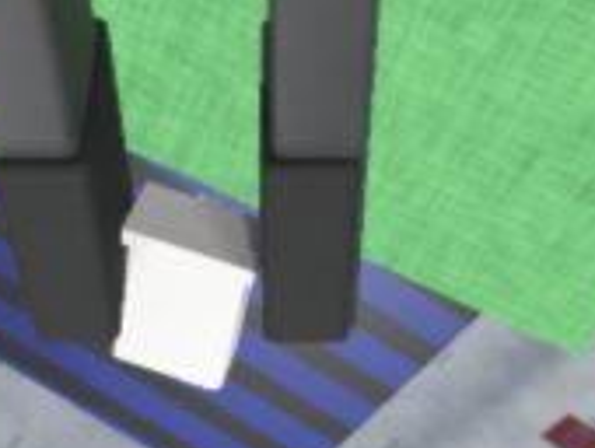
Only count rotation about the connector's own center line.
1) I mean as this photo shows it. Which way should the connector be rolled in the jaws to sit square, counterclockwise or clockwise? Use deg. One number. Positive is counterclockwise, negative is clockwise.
15
